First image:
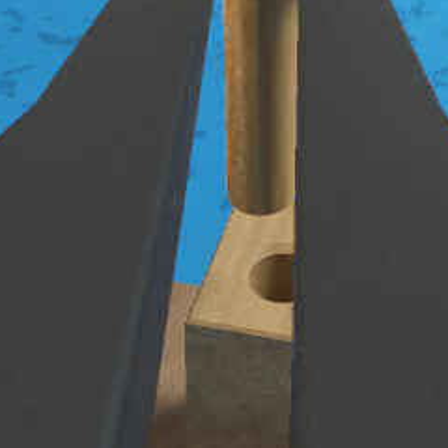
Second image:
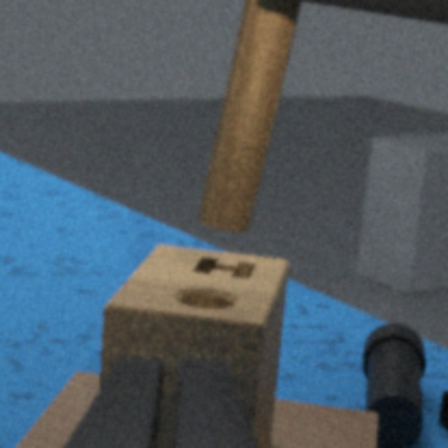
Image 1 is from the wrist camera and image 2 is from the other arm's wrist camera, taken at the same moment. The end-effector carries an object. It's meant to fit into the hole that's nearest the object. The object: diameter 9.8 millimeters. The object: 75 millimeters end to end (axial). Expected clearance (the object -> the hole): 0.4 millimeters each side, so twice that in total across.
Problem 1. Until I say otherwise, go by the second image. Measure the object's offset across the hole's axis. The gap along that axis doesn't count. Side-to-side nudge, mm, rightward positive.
-2.0 mm

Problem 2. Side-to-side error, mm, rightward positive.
2.0 mm

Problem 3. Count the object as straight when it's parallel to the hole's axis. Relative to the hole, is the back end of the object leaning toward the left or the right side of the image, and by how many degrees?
Toward the right side, 7.7 degrees

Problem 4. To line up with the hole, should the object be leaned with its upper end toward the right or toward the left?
Its upper end should be leaned toward the left.

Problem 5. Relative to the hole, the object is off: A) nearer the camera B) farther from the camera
A

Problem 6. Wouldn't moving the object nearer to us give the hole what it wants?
No

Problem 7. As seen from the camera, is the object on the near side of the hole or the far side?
near
